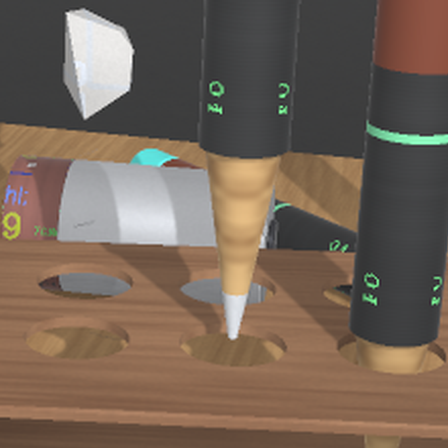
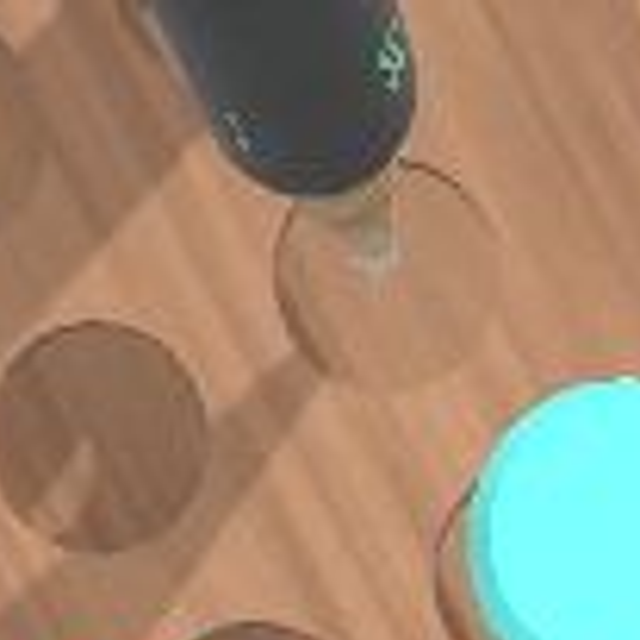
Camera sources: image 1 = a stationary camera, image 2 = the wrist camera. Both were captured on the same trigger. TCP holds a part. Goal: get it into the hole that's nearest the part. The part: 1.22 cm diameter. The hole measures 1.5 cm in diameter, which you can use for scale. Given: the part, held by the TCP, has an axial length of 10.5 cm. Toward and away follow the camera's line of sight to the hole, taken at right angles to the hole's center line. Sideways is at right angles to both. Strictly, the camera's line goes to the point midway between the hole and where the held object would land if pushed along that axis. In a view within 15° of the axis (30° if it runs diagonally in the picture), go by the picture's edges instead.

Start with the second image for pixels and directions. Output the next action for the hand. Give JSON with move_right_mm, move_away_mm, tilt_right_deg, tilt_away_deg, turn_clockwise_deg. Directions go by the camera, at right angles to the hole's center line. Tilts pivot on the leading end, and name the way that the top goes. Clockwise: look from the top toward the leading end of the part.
{"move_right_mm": 0.0, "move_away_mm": 0.1, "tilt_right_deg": 0, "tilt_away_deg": 0, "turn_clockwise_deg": 0}
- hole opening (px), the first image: (232, 344)
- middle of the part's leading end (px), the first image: (232, 337)
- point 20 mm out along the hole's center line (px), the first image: (241, 208)
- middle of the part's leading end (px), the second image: (383, 270)
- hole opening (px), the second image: (385, 275)
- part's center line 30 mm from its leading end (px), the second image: (301, 67)
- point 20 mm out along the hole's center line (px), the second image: (334, 148)
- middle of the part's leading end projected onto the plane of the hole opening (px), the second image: (385, 276)
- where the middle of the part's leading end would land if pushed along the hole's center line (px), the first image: (232, 343)
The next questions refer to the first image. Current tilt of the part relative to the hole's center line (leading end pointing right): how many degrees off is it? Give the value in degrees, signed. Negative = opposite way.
0
